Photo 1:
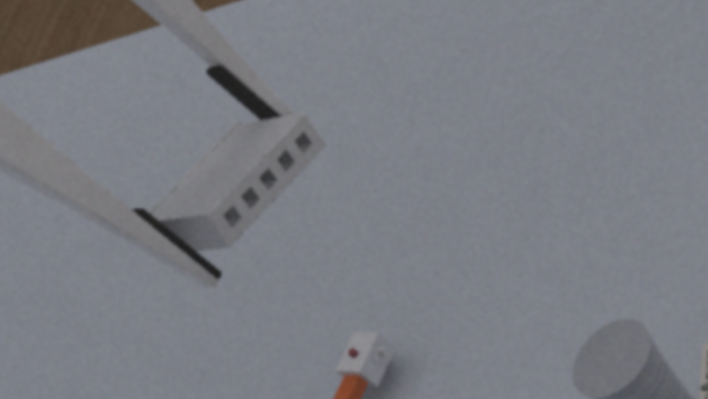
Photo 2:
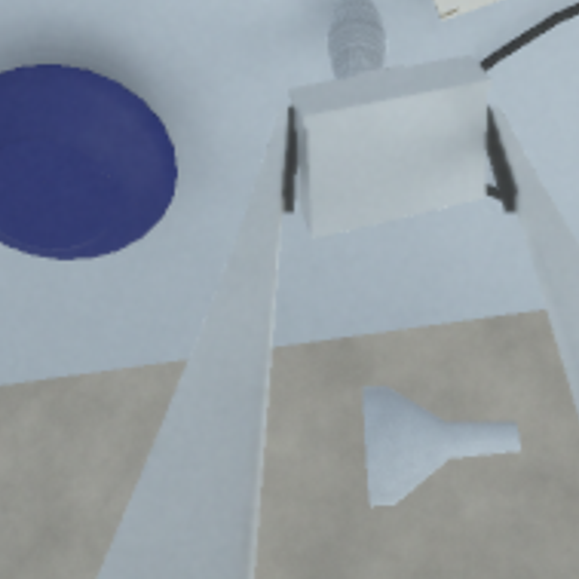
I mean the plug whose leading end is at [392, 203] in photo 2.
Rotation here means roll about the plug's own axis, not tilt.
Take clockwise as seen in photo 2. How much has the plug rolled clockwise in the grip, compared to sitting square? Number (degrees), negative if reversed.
-16
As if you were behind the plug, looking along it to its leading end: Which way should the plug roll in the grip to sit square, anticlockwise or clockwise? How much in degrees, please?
clockwise, 16 deg
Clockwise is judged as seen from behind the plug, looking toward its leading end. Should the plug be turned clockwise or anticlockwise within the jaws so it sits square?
clockwise
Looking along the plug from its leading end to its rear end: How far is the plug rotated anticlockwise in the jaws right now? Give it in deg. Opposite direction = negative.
-16
